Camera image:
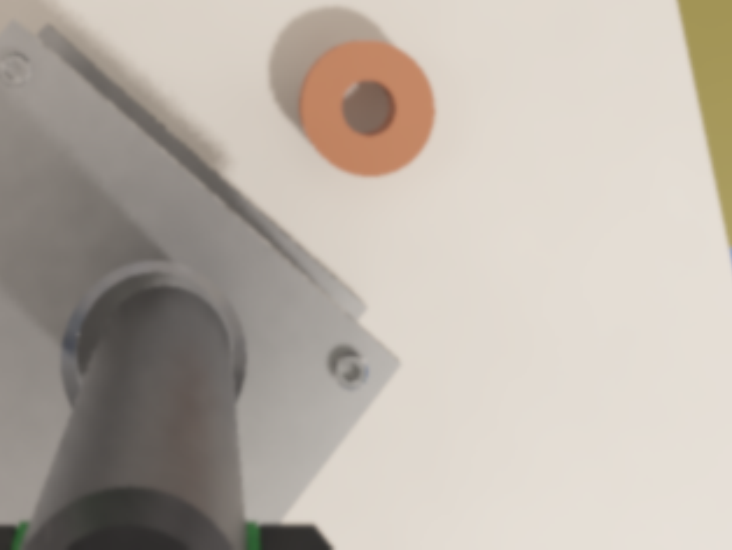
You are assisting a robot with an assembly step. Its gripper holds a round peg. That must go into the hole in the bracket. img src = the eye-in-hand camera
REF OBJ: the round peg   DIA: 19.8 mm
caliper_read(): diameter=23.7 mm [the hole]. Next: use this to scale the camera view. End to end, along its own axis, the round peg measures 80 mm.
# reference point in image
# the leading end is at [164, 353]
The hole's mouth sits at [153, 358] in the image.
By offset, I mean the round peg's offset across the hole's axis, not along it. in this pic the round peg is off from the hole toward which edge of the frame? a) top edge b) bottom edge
a

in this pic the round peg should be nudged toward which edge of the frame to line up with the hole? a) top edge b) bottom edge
b

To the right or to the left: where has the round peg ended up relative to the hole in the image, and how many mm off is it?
To the right, 1.6 mm

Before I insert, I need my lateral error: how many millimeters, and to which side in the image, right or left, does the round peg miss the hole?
1.6 mm, right
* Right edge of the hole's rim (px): [233, 358]
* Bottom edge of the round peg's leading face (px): [164, 410]
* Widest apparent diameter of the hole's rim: 170 px
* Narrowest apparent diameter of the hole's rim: 159 px
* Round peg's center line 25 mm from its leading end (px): [157, 407]
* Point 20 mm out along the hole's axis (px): [146, 401]
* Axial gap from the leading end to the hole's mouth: 0.2 mm
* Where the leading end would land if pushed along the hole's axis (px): [164, 352]
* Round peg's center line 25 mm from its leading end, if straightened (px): [156, 408]
